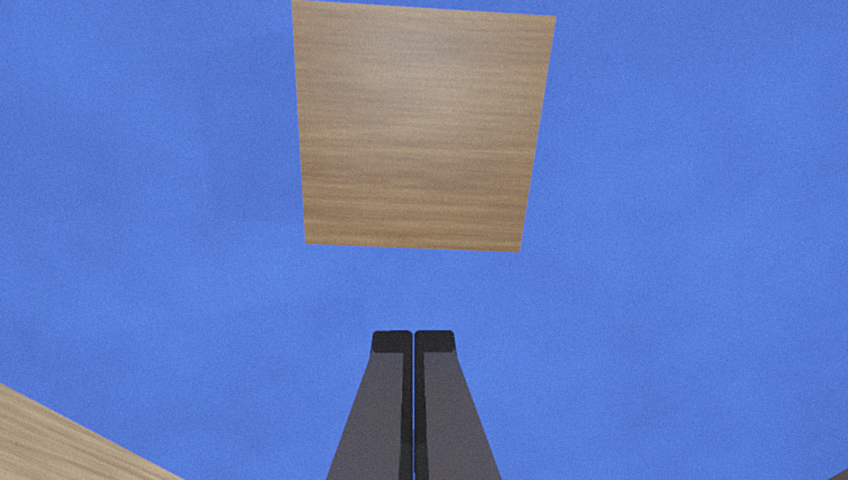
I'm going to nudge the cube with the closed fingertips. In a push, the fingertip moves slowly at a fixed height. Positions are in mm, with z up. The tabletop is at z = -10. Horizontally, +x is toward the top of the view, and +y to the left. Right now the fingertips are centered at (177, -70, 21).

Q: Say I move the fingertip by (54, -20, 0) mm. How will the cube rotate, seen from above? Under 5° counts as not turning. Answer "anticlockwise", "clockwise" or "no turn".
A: anticlockwise

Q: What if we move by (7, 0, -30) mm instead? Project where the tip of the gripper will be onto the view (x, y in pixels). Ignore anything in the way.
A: (413, 279)

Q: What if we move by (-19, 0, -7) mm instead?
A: (414, 393)
